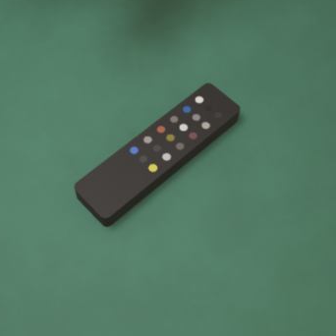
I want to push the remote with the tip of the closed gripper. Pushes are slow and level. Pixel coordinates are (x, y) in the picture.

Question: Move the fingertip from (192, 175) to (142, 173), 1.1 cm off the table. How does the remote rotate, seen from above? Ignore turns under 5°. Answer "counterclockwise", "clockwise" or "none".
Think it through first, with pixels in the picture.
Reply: In the picture, it goes mostly left.
The center of mass is at (160, 151).
The push's line passes below the center of mass.
Pushing left, below the center of mass, turns it clockwise.
Answer: clockwise
